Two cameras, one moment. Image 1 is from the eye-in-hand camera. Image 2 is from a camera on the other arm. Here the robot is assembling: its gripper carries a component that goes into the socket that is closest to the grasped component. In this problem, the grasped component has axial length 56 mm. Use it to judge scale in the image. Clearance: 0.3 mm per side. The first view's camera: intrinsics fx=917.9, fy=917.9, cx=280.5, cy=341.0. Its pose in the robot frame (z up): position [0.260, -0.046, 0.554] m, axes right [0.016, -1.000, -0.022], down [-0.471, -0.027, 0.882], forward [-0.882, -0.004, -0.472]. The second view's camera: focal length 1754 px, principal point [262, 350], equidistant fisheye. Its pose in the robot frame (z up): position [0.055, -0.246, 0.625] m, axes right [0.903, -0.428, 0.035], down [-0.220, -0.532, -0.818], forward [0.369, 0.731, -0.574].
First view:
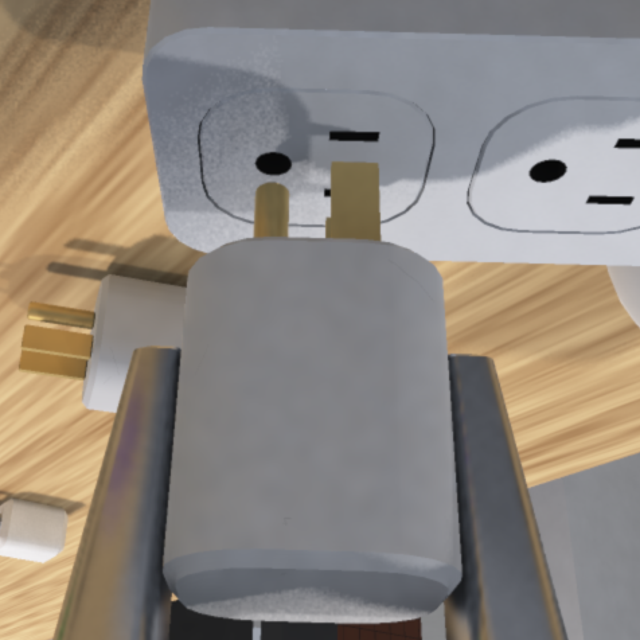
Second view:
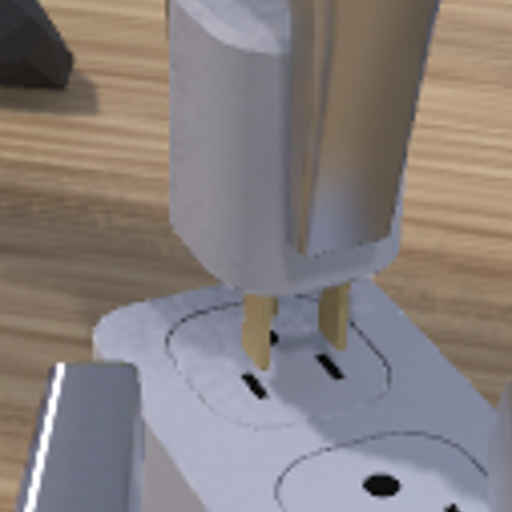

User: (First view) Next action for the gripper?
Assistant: It's lined up and straight, so push it straight in.
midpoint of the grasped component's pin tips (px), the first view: [314, 191]
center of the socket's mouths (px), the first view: [314, 165]
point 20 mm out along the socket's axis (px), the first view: [313, 284]
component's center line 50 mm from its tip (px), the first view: [310, 542]
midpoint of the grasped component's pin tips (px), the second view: [279, 332]
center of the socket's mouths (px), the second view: [277, 358]
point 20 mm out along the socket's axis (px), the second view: [283, 247]
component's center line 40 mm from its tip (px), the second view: [288, 96]
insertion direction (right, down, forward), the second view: [-0.04, 0.82, 0.57]
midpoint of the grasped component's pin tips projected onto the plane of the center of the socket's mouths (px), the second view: [277, 357]
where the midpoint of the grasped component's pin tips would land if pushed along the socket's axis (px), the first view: [314, 165]
